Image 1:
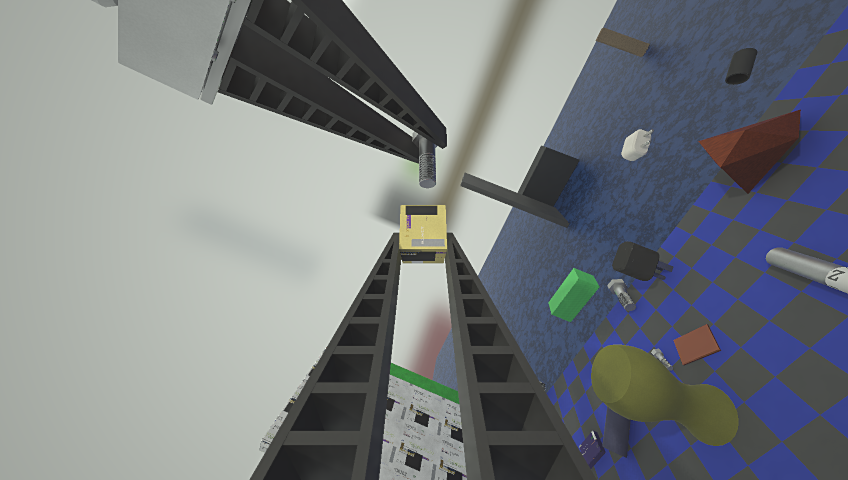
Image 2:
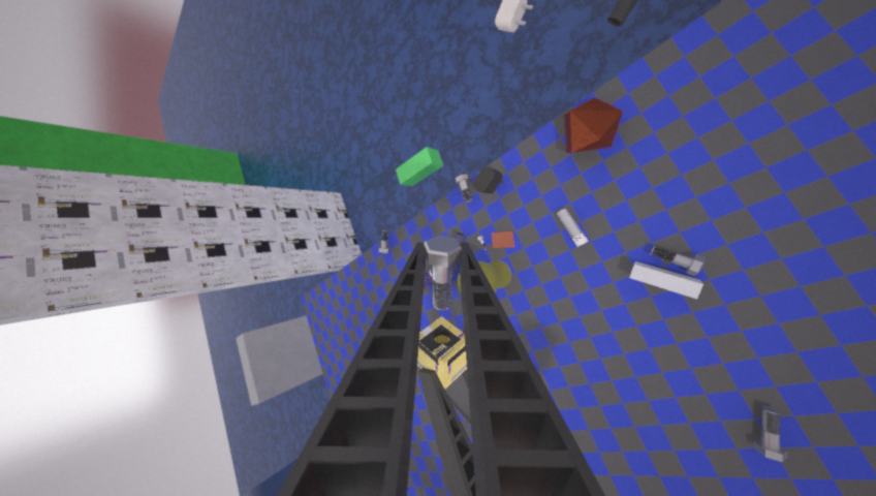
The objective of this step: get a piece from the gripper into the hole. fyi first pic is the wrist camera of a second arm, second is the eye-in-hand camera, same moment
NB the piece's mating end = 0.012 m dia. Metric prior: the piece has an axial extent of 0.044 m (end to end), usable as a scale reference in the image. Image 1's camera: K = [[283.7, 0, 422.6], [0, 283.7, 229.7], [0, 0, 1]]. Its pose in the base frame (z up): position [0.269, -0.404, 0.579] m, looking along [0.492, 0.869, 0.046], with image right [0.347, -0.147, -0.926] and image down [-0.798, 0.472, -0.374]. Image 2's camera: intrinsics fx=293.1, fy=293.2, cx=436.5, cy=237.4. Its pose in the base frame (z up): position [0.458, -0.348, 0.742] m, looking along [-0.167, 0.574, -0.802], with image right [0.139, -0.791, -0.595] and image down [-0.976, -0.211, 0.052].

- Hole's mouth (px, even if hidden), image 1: (424, 215)
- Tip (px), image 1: (427, 184)
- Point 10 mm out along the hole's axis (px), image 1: (424, 201)
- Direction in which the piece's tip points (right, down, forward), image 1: [0.00, 0.92, -0.38]
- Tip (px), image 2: (442, 303)
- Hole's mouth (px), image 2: (442, 335)
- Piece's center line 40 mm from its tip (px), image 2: (442, 249)
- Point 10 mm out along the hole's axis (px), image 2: (442, 324)
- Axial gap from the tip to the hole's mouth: 0.025 m
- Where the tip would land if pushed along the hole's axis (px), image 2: (442, 331)
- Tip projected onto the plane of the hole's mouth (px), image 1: (427, 217)

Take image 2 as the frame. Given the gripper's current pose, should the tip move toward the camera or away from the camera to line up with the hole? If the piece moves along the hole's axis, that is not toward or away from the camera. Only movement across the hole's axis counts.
Toward

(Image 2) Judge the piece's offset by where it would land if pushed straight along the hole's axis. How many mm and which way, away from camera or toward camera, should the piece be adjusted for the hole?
3 mm toward the camera.

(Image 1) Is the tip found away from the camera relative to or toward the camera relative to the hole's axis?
Away
